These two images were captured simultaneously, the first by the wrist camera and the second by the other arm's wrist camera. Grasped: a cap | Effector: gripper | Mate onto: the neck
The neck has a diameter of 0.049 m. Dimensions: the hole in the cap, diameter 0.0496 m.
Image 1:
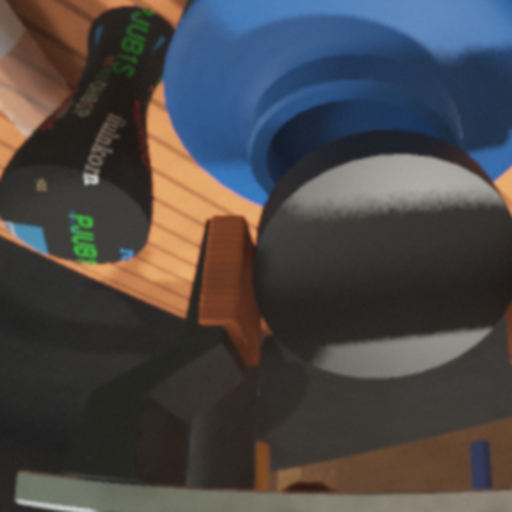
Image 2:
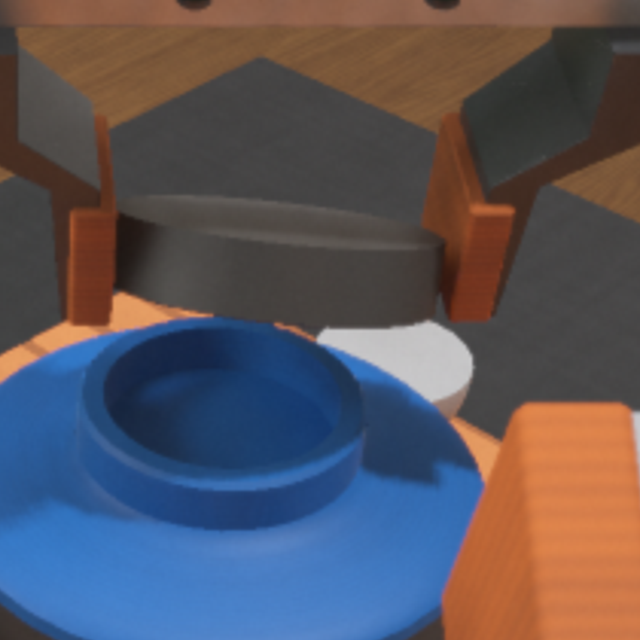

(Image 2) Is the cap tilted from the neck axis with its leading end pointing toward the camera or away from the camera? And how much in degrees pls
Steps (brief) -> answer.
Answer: If it were straight, the cap would be seen about 57° from end-on
It's seen about 81° from end-on
Its tail end leans 81 - 57 = 24° away from the camera, so its leading end points toward the camera
Final answer: Toward, 24 deg

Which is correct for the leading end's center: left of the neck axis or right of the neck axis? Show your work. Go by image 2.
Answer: Leading end at (268, 295), neck at (222, 394)
Gap along the axis ≈ 20.8 mm
Pushed straight on, it lands at (257, 401)
Its miss has a component of 36.0 px right
Scale that way ≈ 5.99 px/mm
Offset = 36.0 / 5.99 = 6.0 mm
Final answer: Right
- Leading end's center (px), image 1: (383, 247)
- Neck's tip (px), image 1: (355, 165)
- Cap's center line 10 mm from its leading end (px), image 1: (389, 275)
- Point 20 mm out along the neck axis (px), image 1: (355, 238)
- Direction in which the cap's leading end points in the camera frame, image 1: [-0.09, -0.60, 0.79]
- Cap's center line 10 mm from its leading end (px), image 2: (276, 232)
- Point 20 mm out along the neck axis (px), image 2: (231, 293)
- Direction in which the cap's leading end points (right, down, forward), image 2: [-0.09, 0.94, 0.34]
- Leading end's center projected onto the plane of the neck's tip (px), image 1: (381, 171)

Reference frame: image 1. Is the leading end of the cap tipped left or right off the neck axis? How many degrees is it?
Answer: Left, 6 deg

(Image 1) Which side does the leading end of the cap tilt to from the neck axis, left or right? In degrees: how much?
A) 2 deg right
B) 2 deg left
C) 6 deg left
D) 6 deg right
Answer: C
